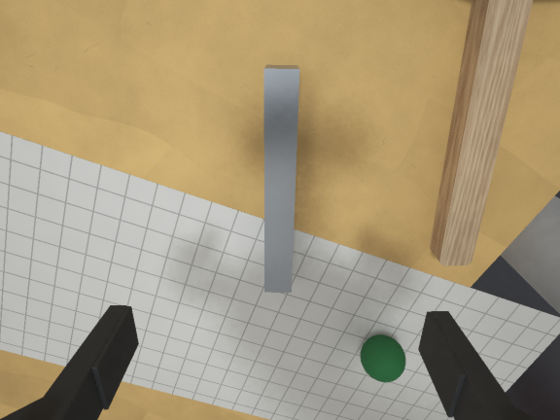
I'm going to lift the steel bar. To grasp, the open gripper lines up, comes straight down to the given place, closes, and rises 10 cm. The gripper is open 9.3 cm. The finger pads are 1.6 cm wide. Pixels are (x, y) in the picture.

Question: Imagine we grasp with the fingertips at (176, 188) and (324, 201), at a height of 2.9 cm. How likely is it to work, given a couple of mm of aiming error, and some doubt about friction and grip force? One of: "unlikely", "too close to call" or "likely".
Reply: too close to call
